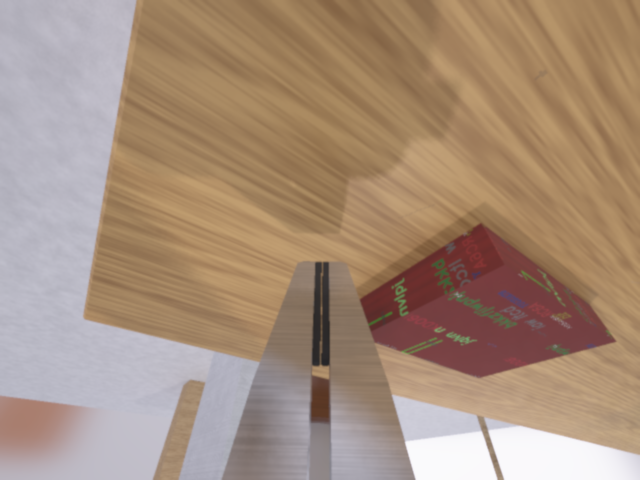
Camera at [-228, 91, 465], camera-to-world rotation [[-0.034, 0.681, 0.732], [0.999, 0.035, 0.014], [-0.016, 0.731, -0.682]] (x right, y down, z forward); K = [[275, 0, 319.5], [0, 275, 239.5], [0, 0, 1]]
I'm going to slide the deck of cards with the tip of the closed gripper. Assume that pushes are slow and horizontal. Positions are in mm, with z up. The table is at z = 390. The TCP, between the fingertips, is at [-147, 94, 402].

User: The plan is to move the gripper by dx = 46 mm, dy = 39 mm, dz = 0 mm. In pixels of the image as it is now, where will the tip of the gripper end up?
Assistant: [397, 324]

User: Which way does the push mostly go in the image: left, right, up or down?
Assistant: right

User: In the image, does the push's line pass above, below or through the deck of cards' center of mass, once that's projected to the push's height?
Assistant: Below it

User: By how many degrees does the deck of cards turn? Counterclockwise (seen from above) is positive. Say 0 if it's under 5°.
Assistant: 15
